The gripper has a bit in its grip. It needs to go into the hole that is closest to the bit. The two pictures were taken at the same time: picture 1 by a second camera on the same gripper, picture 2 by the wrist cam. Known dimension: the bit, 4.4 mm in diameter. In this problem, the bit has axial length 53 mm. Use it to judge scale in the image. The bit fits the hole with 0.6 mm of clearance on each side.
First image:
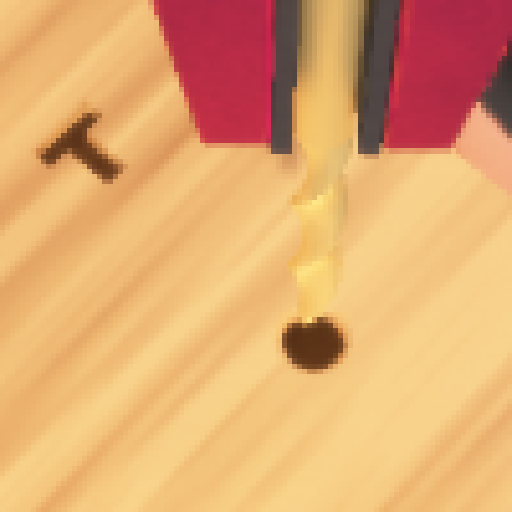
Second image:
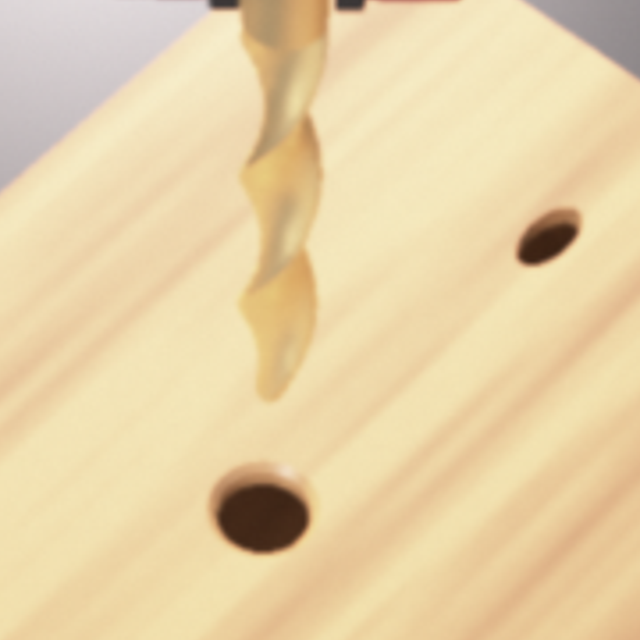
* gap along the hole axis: 11.4 mm
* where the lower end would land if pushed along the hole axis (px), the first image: (306, 358)
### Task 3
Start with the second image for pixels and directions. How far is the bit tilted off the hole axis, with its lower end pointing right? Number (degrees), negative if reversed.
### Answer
0
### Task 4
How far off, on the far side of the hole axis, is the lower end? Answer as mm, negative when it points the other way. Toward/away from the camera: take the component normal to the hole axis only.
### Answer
1.9
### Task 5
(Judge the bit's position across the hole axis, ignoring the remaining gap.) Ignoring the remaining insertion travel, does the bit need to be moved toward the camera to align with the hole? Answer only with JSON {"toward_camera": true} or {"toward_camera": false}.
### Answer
{"toward_camera": true}
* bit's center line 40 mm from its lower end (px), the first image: (329, 41)
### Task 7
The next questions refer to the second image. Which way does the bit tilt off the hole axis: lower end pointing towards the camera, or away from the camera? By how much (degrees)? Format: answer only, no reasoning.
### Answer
towards, 2°
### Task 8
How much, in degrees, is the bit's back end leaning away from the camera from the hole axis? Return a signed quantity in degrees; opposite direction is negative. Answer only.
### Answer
2
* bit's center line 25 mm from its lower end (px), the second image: (283, 77)
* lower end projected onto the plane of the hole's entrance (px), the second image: (273, 481)
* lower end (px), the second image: (275, 371)
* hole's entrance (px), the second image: (263, 509)
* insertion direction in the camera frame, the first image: [-0.03, 0.22, 0.98]
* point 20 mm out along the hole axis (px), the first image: (322, 226)
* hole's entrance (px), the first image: (312, 337)
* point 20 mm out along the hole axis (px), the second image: (266, 310)
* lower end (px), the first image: (311, 298)
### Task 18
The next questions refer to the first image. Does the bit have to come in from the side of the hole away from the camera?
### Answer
No
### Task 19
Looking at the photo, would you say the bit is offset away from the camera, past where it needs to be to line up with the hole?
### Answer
No
